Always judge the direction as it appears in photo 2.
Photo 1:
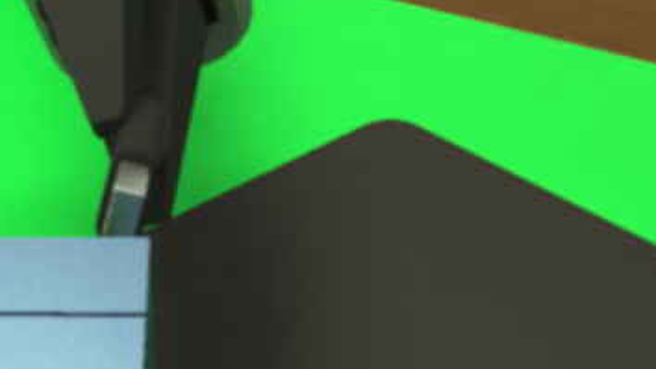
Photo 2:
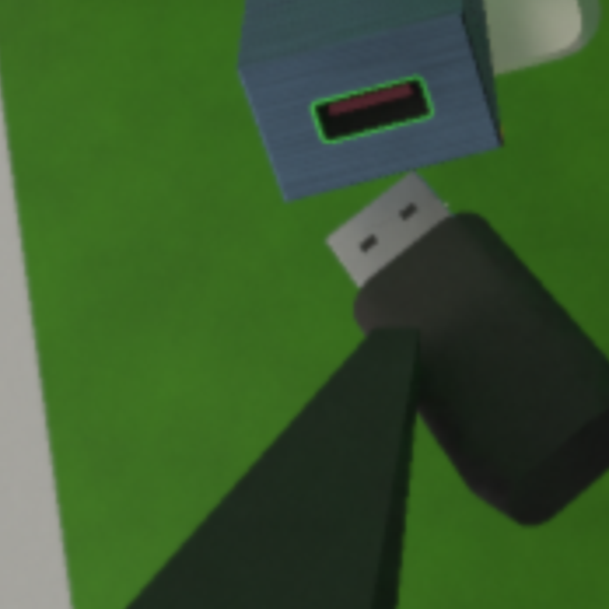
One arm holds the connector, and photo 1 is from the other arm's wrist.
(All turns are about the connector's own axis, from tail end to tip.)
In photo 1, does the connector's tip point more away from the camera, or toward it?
Toward
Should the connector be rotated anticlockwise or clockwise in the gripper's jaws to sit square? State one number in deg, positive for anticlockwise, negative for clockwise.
-32
